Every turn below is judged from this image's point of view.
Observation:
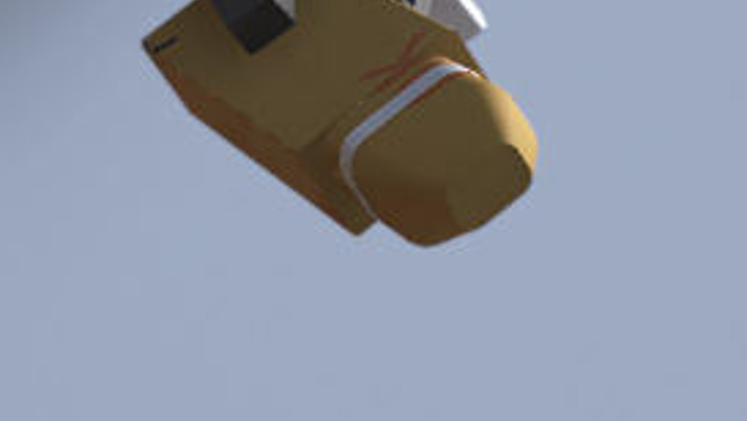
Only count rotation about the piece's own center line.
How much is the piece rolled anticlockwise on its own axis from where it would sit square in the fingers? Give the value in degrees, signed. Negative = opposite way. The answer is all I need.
-5

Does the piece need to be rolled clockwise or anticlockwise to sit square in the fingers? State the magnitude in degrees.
Anticlockwise, 5 degrees
